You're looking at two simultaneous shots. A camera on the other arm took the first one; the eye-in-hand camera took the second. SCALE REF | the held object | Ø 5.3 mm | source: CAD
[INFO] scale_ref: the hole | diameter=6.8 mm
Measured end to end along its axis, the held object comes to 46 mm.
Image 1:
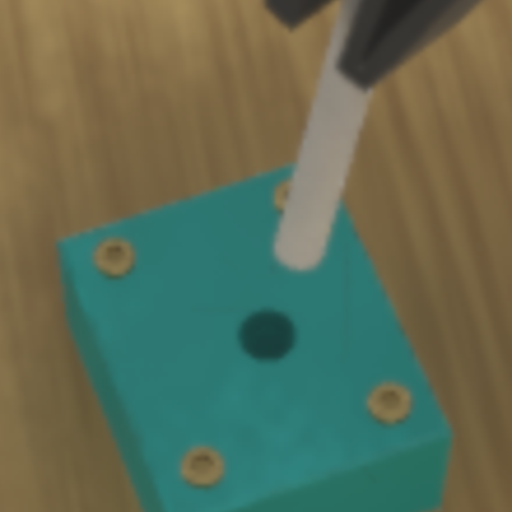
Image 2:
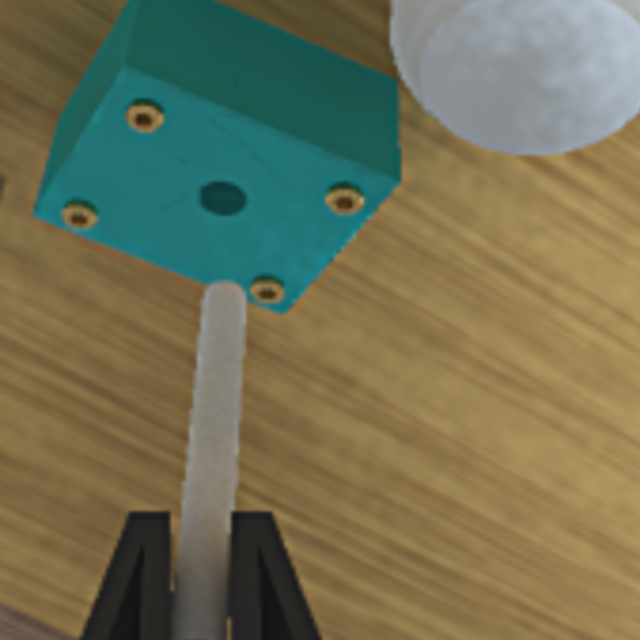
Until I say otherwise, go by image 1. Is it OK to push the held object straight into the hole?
Not yet. Tilt the held object's rear end 9 degrees left and 8 degrees towards the camera, pivoting on its tip. Shift the held object 0.003 m left and 0.001 m towards the camera. Then guide it straight in.
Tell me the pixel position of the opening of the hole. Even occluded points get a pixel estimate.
[267, 335]
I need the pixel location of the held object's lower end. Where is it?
[298, 249]
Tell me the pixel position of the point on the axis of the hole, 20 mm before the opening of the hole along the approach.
[268, 243]
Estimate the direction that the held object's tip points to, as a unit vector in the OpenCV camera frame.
[-0.12, 0.53, 0.84]
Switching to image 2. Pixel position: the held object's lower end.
[225, 298]
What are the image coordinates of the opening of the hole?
[222, 198]
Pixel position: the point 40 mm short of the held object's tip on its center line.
[200, 600]
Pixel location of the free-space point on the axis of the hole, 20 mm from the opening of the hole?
[207, 326]
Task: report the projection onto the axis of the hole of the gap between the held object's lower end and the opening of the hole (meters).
0.018 m
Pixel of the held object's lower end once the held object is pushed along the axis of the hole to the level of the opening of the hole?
[237, 186]
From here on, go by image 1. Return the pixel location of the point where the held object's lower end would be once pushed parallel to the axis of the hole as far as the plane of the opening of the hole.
[295, 331]
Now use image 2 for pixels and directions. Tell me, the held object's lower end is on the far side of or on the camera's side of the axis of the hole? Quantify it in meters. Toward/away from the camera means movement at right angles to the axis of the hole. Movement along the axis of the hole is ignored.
Camera's side, 0.003 m
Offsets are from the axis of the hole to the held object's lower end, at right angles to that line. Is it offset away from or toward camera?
Toward
